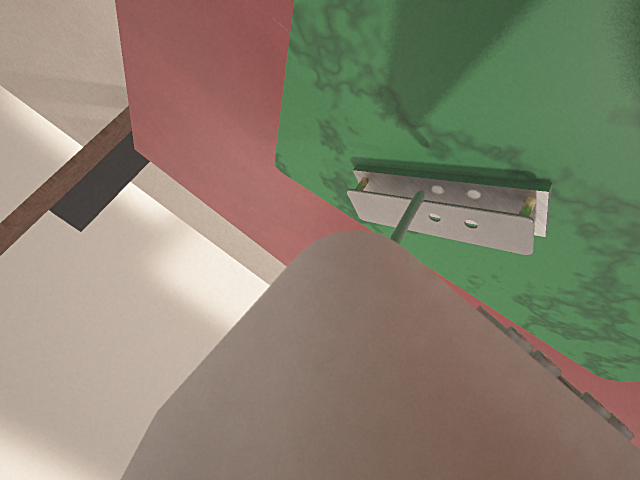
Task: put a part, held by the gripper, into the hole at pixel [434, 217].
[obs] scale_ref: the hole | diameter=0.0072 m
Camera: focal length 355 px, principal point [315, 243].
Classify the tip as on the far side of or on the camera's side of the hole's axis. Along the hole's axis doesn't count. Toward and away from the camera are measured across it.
Camera's side

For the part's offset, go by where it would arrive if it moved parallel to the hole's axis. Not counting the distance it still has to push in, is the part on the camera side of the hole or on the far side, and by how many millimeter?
On the camera side, 20 mm.

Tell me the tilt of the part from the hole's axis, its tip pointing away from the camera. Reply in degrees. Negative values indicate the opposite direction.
0

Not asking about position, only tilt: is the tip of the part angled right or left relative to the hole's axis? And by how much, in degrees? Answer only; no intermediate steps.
0°

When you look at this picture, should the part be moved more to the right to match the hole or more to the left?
right

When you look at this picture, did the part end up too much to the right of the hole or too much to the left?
left

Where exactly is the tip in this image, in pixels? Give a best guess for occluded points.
[421, 192]

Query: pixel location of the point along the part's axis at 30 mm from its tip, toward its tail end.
[396, 236]

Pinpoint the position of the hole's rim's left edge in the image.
[428, 214]

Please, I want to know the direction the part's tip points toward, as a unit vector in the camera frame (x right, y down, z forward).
[0.52, -0.78, 0.35]

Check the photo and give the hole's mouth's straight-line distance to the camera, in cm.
21.5 cm

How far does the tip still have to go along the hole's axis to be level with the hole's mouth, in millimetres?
3 mm

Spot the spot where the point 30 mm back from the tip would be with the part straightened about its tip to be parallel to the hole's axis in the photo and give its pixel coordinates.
[396, 236]

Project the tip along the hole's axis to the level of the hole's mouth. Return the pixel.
[424, 188]
